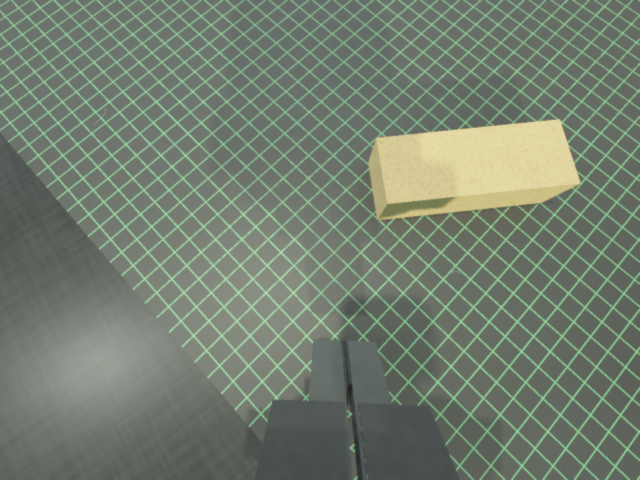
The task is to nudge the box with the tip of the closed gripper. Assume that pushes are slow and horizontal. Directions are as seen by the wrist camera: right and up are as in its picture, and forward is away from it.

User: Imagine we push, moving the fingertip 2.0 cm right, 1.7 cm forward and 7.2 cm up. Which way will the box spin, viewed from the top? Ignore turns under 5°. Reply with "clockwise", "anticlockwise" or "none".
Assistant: clockwise
